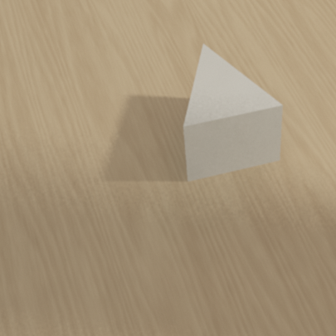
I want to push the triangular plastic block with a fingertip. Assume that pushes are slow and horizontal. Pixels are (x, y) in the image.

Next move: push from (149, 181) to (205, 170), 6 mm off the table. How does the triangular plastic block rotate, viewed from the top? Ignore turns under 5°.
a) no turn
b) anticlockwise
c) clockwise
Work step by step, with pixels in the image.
In the image, it goes mostly right.
The center of mass is at (223, 118). Projected to the push's height, it's at (224, 137).
The push's line passes below the center of mass.
Pushing right, below the center of mass, turns it counterclockwise.
Answer: b
